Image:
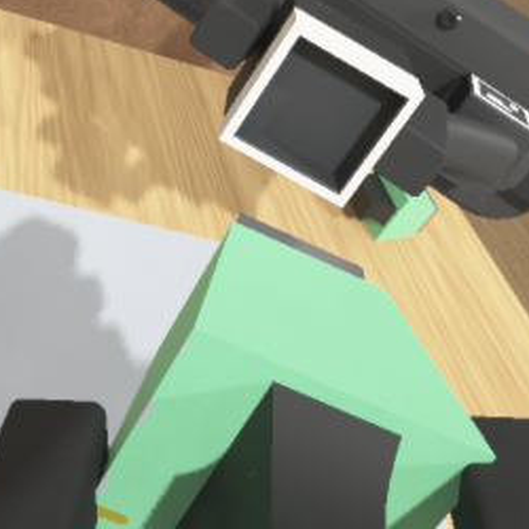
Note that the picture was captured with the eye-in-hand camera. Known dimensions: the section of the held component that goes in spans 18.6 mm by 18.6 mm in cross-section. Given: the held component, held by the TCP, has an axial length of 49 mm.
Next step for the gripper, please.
Roll the held component 3.9° clockwise, as seen from its tail end. Move the held component 8.4 mm to the right and 11.1 mm nearer to the camera. Then slide it straight in.

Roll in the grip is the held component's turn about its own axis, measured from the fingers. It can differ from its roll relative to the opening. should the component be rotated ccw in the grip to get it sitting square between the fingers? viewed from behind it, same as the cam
yes

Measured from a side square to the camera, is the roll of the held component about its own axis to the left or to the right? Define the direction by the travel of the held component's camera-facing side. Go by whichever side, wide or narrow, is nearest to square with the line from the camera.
Right
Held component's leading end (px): (270, 286)
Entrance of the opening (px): (320, 117)
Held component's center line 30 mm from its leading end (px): (268, 484)
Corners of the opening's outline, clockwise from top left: (300, 37), (406, 99), (338, 192), (235, 135)
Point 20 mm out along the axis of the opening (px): (326, 177)
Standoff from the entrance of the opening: 30.2 mm
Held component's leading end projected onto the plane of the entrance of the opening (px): (273, 176)
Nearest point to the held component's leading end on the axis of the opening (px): (330, 215)
